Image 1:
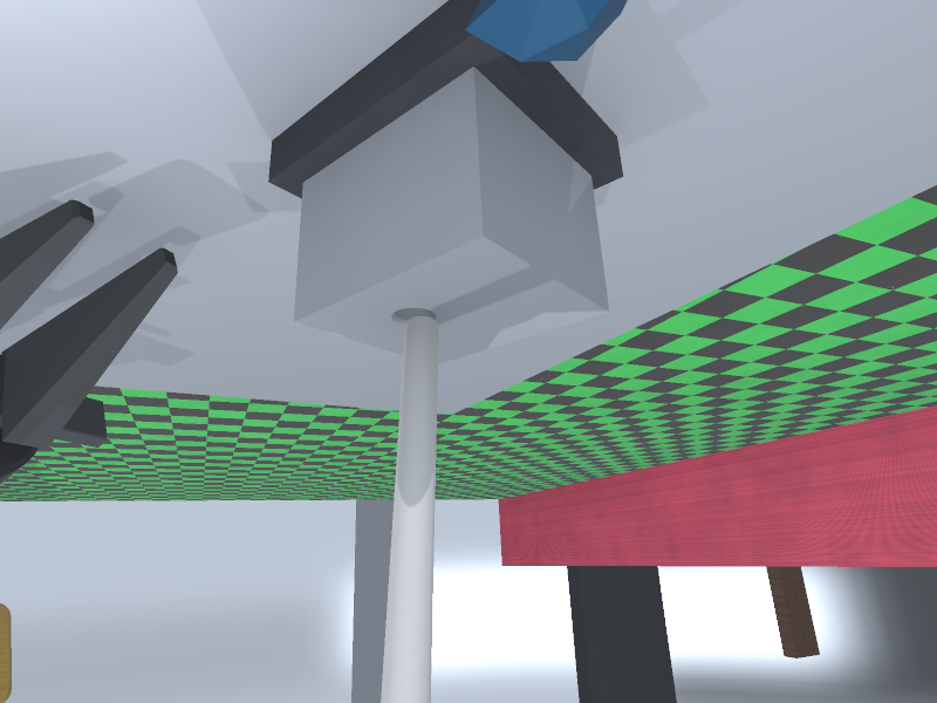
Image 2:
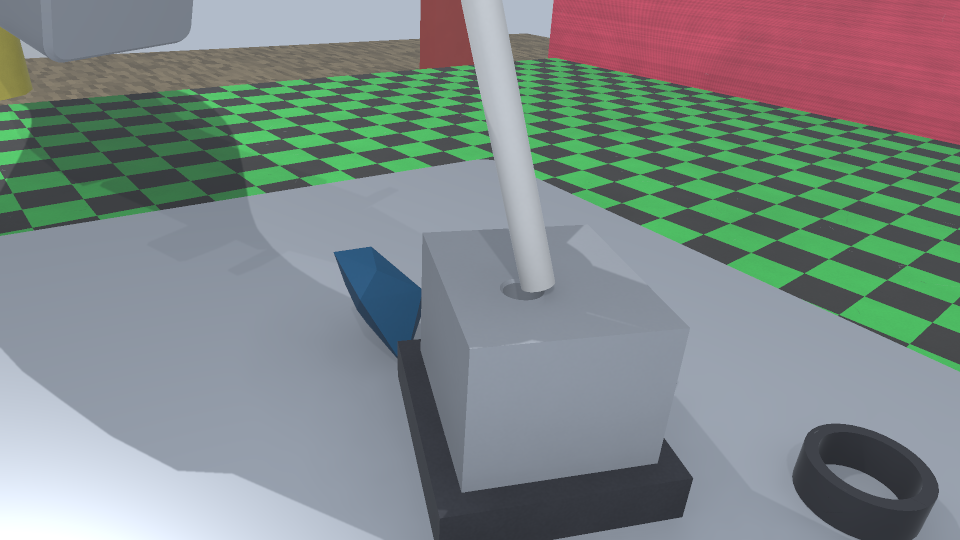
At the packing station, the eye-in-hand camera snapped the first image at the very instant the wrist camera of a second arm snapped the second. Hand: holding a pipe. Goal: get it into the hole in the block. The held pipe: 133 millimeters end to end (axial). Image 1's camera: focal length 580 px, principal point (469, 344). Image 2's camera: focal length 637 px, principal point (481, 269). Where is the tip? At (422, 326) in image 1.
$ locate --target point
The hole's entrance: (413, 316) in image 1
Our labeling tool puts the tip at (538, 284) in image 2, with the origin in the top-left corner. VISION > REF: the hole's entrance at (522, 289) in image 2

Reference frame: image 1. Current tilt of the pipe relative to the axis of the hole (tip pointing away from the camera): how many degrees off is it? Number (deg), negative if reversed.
16.2

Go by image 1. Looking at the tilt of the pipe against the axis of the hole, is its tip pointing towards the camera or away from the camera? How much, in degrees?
away, 16.2 degrees

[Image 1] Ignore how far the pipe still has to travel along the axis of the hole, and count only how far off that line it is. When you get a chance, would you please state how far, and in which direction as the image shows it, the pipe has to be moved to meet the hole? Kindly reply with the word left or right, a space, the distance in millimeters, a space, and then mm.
left 2 mm

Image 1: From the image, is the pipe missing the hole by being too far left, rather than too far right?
No

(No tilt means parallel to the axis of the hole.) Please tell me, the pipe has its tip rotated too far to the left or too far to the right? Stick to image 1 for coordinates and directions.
Too far to the right.

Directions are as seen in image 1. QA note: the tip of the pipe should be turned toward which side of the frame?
Left

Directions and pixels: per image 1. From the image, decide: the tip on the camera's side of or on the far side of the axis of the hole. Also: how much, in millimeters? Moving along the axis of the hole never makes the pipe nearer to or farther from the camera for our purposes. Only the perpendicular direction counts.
far side, 3 mm

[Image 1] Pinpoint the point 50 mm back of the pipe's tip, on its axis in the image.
(412, 545)

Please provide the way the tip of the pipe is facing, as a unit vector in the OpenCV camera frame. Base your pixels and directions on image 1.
[-0.01, -0.81, 0.59]

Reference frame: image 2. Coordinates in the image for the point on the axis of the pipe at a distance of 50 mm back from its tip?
(492, 54)

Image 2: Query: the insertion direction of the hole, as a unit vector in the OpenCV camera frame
[-0.06, 0.89, 0.45]

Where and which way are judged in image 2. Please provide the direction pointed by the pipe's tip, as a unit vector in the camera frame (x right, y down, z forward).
[0.21, 0.91, 0.35]

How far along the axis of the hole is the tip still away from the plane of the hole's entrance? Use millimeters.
1 mm

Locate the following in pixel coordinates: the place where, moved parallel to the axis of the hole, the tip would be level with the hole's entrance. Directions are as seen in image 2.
(537, 289)

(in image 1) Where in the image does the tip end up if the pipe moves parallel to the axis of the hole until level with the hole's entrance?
(422, 321)
